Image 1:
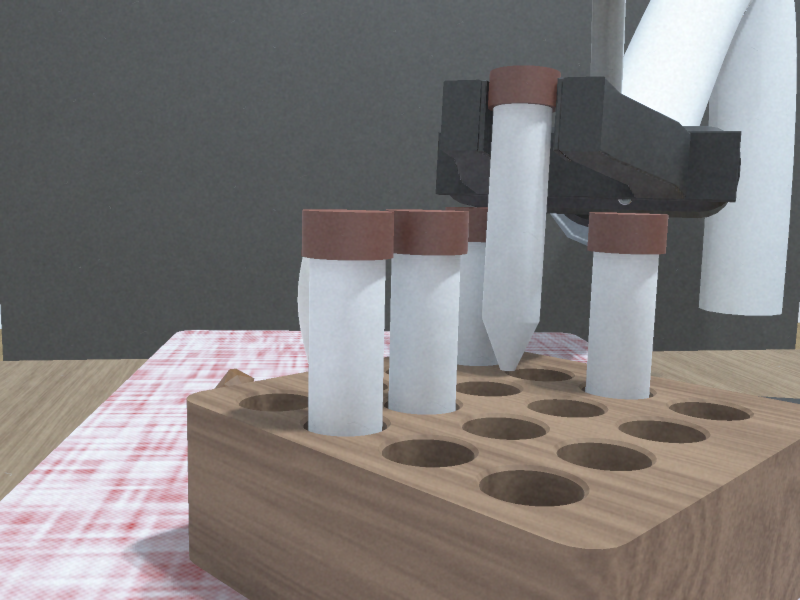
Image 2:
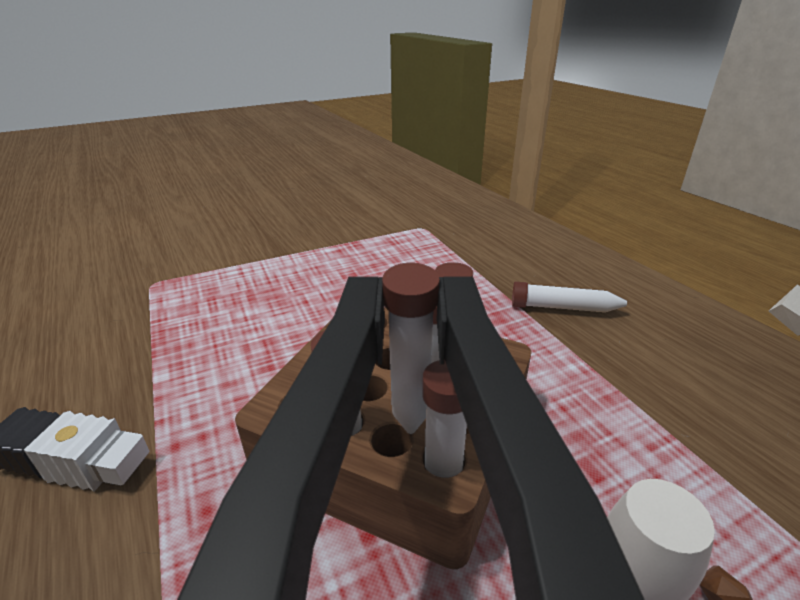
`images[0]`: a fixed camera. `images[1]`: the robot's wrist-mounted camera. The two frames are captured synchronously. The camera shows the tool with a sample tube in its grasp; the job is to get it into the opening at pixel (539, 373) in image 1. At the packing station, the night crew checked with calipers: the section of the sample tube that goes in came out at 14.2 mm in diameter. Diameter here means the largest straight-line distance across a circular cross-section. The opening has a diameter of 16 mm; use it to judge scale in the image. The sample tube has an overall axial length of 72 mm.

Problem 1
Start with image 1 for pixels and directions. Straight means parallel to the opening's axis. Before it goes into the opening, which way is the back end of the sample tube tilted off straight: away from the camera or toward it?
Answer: The back end is tilted 4° away from the camera.
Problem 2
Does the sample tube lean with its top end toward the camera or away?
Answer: away
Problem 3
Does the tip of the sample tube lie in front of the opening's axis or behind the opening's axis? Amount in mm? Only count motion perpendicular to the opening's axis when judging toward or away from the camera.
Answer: in front, 2.2 mm
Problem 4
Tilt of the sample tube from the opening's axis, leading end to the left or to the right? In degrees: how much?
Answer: left, 1°
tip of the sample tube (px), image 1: [507, 369]
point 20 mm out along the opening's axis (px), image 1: [543, 293]
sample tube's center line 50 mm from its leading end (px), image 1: [519, 167]
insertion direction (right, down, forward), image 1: [-0.02, 0.99, 0.14]
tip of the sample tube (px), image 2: [410, 430]
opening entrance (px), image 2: [391, 438]
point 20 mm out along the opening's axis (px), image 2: [390, 401]
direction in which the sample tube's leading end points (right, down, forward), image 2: [0.00, 0.80, 0.61]
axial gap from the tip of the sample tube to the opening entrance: 0.8 mm
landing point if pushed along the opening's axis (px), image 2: [410, 431]
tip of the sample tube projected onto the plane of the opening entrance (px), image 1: [507, 373]
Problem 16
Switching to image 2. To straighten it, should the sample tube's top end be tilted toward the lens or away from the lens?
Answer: Away from the lens, 4 degrees.
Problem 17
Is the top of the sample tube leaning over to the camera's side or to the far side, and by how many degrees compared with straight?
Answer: To the camera's side, 4 degrees.
